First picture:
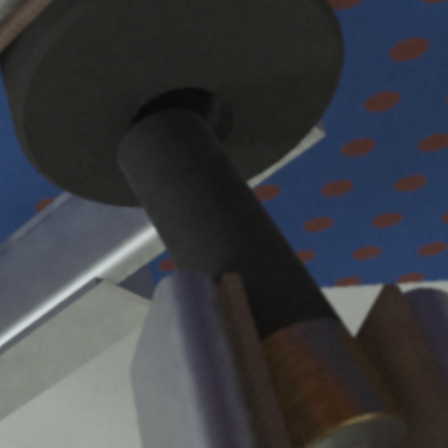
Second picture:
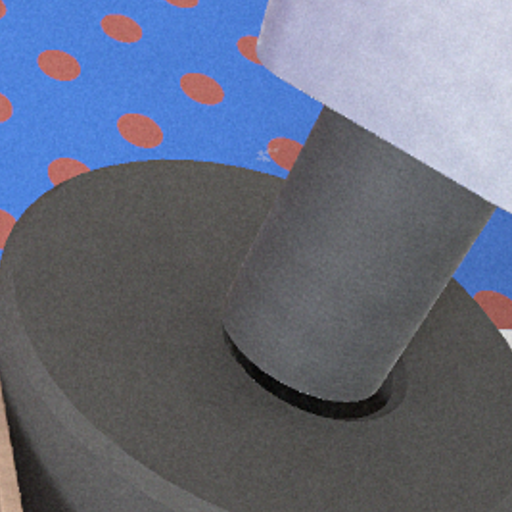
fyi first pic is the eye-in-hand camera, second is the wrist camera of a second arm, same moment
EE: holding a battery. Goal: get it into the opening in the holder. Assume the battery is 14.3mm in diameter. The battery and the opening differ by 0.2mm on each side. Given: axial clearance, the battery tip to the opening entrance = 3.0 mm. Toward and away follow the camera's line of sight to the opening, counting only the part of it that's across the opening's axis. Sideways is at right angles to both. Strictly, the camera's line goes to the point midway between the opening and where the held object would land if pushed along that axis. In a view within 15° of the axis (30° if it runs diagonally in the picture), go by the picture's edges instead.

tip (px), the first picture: (160, 141)
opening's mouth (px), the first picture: (179, 127)
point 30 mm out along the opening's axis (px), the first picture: (250, 284)
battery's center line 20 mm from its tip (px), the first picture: (223, 243)
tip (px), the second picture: (297, 343)
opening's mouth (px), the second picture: (312, 347)
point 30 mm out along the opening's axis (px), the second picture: (434, 97)
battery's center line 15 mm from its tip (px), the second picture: (370, 218)
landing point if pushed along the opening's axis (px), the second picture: (287, 364)
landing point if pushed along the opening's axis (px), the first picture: (154, 128)
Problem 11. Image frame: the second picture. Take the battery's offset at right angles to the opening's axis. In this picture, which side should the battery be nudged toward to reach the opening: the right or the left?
It should be nudged toward the right.
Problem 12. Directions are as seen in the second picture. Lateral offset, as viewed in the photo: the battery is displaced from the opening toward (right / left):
Left
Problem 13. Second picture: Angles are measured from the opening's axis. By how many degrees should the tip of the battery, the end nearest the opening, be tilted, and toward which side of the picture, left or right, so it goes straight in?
3° to the right
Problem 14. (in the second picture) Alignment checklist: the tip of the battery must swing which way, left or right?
right
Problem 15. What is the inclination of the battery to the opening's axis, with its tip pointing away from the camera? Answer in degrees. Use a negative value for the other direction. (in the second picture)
-8
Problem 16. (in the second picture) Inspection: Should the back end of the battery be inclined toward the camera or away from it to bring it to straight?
The back end should be inclined 8° toward the camera.
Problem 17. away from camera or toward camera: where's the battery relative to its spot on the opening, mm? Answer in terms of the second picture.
toward camera, 3.7 mm
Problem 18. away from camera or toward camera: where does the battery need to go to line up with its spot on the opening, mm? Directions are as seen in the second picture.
away from camera, 3.7 mm
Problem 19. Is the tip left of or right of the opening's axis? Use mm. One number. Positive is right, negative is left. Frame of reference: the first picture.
-3.5
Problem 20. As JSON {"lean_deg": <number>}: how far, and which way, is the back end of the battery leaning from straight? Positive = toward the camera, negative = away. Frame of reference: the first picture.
{"lean_deg": -4}
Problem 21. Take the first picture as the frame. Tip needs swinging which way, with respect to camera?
Away from the camera.
